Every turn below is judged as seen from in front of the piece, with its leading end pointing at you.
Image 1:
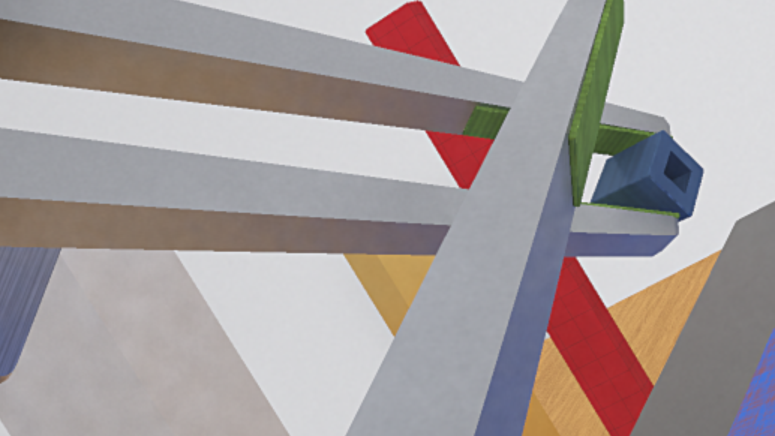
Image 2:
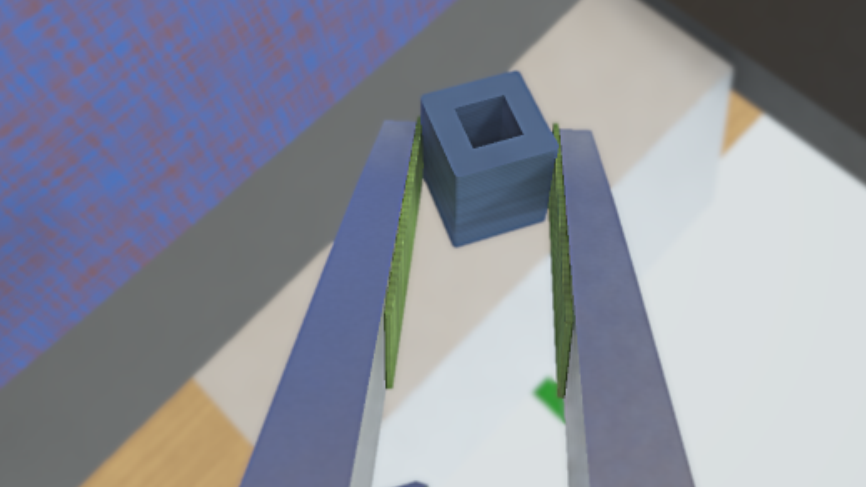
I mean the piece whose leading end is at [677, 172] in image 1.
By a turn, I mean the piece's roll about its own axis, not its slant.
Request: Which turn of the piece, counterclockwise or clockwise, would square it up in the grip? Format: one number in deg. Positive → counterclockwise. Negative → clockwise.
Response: 23

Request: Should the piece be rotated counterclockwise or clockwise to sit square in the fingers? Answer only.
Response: Counterclockwise
